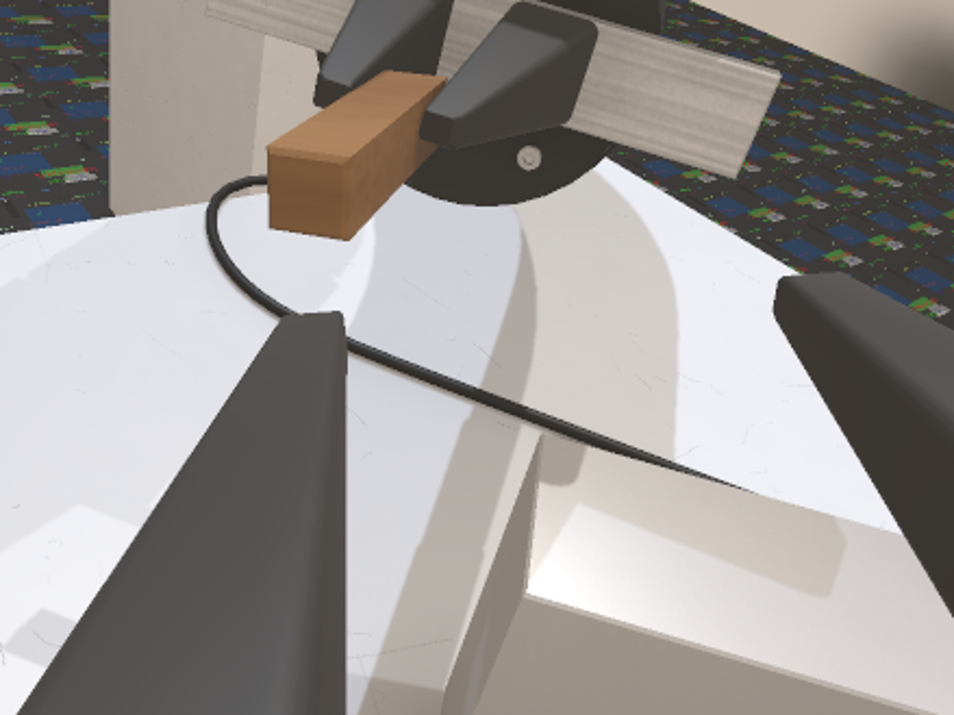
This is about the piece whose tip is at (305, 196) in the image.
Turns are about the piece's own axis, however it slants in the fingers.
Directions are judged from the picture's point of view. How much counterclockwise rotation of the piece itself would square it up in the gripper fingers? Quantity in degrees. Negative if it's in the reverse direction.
-10
